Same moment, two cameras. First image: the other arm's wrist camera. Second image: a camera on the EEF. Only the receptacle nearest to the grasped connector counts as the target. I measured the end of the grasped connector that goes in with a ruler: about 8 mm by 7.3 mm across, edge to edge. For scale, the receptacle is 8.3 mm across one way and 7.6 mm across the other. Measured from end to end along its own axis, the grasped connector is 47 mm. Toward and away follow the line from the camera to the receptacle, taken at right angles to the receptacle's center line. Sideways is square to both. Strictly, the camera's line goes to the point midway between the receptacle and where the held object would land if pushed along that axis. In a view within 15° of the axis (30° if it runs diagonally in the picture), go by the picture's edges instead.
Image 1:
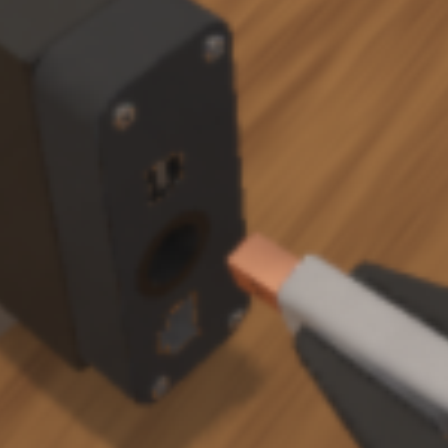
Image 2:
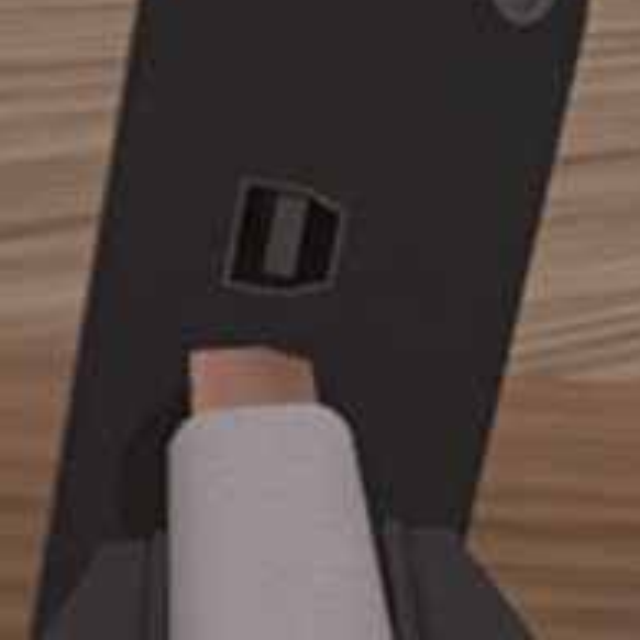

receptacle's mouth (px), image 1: (164, 177)
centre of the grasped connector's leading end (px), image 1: (245, 256)
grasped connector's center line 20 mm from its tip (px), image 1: (337, 316)
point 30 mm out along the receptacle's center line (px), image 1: (290, 268)
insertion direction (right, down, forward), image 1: [-0.71, -0.42, 0.56]
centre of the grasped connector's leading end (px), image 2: (252, 405)
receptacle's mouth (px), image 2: (286, 240)
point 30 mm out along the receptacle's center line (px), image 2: (302, 473)
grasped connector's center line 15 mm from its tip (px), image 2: (266, 552)
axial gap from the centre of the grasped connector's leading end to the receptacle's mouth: 22.2 mm
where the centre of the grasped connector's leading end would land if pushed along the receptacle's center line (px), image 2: (249, 244)
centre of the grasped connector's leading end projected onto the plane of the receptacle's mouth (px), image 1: (154, 188)

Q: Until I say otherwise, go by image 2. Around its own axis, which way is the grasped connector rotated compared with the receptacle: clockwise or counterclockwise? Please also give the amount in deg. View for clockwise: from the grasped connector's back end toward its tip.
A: 12° counterclockwise

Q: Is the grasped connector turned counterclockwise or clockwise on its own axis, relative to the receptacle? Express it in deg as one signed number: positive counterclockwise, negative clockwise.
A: 12

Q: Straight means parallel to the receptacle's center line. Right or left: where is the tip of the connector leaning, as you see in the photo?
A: left

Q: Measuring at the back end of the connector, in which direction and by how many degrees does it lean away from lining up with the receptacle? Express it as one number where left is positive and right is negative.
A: -2°

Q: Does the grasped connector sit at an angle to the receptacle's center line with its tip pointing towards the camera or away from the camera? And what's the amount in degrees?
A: 2° away
